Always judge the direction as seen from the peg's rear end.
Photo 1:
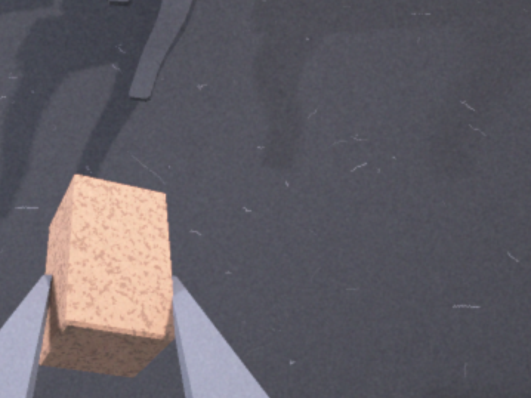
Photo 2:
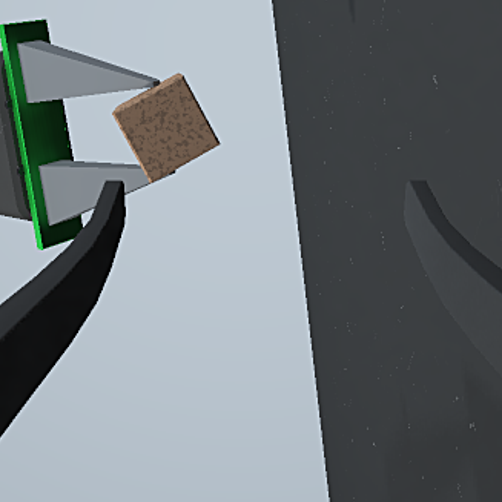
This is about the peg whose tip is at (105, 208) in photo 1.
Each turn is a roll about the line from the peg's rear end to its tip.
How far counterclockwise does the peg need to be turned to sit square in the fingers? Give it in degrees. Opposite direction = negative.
18.5
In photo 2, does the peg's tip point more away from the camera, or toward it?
Toward
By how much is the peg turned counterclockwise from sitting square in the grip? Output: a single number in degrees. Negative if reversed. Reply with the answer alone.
-18.5
